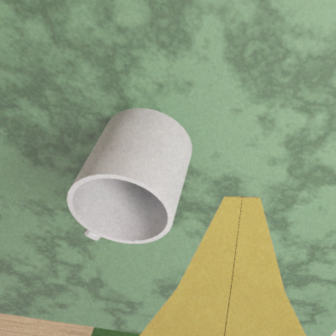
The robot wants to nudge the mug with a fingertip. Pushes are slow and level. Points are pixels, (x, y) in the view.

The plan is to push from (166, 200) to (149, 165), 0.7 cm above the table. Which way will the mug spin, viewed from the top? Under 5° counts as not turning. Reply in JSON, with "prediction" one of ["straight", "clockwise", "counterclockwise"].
{"prediction": "straight"}
